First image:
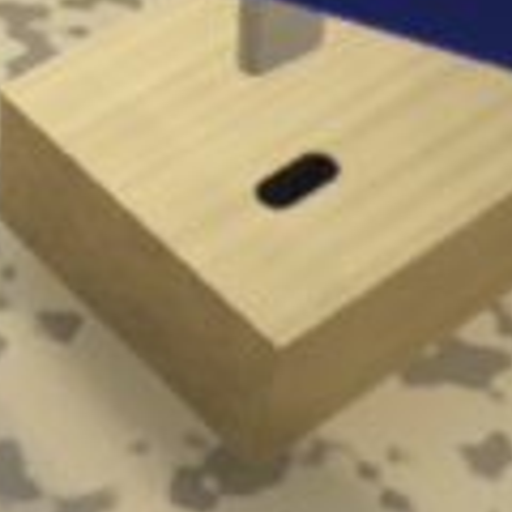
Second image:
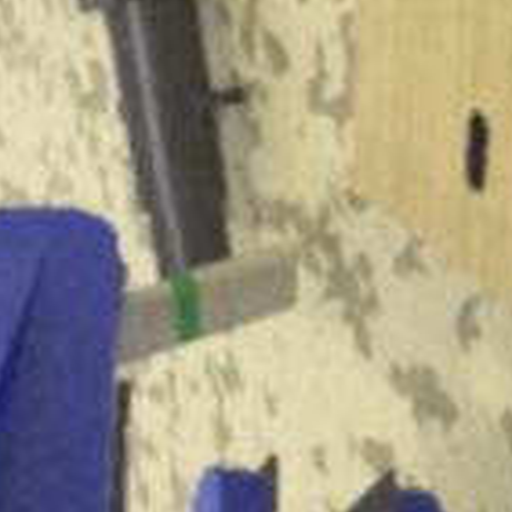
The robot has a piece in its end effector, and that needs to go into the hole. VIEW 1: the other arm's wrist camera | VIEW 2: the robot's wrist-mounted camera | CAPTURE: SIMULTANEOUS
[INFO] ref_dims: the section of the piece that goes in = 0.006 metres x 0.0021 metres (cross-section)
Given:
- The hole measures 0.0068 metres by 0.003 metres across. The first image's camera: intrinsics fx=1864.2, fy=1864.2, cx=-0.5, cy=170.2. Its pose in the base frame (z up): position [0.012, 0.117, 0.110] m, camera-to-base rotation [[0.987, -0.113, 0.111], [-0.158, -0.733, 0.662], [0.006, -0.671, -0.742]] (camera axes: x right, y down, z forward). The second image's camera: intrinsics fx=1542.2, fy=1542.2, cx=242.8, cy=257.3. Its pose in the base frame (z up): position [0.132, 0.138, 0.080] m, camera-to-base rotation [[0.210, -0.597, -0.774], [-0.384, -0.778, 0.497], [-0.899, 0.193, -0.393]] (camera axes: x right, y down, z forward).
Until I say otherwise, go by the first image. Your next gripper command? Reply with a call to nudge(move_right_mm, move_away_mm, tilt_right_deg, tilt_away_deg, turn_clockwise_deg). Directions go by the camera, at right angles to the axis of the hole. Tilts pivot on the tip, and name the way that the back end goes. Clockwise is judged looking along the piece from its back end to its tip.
nudge(2.5, 6.0, 3, 5, -9)

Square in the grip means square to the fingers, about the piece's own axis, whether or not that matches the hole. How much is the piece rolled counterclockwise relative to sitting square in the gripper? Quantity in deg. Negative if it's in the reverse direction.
-8.8
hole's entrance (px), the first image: (297, 180)
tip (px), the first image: (280, 52)
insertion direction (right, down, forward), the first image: [-0.01, 0.67, 0.74]
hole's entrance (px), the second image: (476, 152)
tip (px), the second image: (291, 275)
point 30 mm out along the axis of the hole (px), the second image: (124, 221)
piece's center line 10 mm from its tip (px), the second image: (171, 314)
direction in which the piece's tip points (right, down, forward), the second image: [0.89, -0.28, 0.35]
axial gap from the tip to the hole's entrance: 17 mm
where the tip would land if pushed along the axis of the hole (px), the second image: (484, 232)
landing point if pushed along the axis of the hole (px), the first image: (249, 238)

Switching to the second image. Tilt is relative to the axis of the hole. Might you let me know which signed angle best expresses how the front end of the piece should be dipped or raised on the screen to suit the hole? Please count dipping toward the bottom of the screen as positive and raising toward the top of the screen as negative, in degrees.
+5.1°

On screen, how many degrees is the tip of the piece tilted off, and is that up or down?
5.1°, up

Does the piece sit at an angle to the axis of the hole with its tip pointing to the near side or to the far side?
near side

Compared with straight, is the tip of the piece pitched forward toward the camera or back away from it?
The tip is pitched forward toward the camera.
